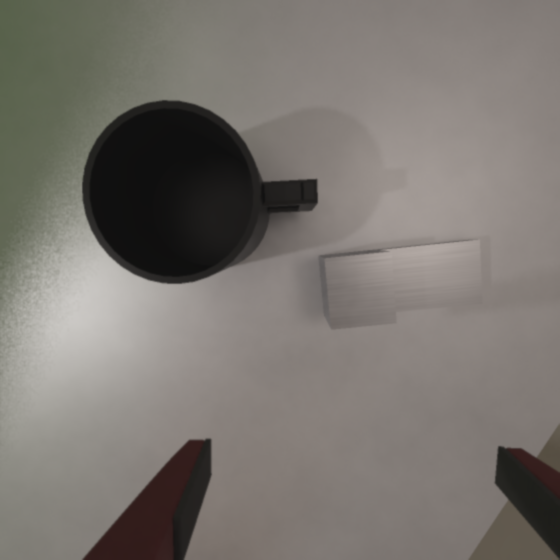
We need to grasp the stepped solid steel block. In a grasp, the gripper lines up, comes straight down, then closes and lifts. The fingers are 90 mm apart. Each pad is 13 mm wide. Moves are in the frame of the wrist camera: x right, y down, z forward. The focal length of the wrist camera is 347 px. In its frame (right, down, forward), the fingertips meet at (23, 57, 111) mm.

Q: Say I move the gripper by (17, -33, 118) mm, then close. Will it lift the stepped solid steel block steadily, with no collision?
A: Yes

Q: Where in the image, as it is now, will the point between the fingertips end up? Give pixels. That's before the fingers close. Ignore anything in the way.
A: (340, 317)

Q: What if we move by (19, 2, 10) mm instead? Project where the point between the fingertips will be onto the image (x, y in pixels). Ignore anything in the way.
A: (400, 452)

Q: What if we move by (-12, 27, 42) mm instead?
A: (304, 471)

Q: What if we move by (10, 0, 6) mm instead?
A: (377, 450)
